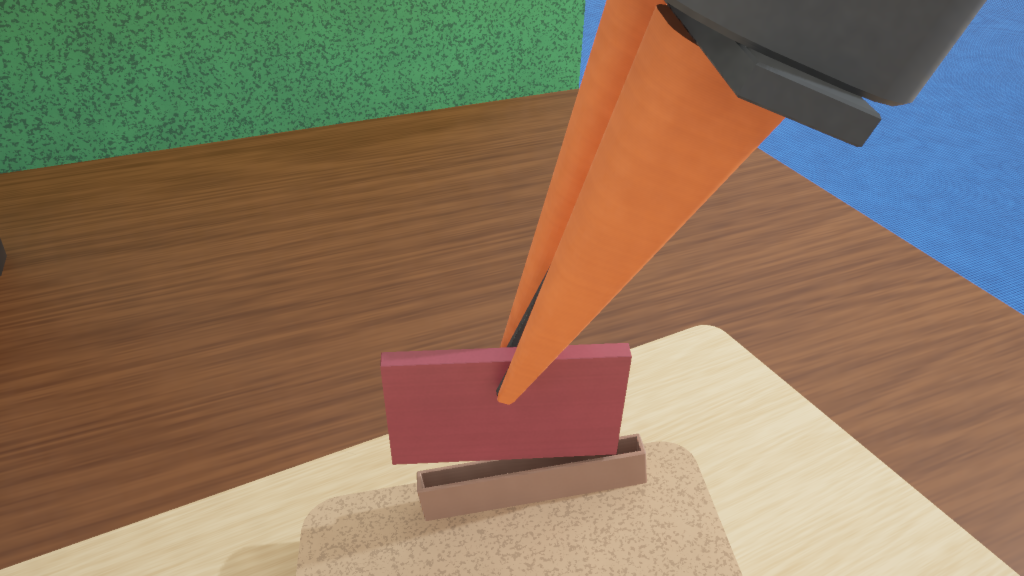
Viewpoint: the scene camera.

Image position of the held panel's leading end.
(504, 452)

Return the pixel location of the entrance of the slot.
(530, 461)

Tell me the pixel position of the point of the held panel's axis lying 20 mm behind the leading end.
(505, 409)

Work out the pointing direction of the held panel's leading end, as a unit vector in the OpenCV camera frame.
[-0.02, 0.76, 0.64]

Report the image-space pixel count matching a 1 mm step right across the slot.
3.2

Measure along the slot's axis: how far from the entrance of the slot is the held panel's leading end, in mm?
7 mm

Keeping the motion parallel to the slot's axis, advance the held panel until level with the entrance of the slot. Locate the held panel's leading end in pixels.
(507, 467)

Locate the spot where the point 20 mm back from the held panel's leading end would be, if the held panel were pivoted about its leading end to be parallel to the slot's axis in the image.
(496, 405)

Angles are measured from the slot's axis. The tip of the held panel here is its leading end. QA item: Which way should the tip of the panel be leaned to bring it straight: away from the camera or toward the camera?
The tip should be leaned 5° toward the camera.

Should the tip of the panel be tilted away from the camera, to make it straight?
No

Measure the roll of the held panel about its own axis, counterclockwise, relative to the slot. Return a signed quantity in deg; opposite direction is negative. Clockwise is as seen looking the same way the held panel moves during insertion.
-3

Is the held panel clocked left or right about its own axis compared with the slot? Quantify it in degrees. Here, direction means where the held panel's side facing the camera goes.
3 degrees left

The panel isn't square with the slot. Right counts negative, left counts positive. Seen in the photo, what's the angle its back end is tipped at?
-7°

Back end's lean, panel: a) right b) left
a

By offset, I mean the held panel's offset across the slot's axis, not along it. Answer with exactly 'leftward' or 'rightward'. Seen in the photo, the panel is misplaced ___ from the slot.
leftward

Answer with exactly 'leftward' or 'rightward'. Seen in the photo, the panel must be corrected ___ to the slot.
rightward
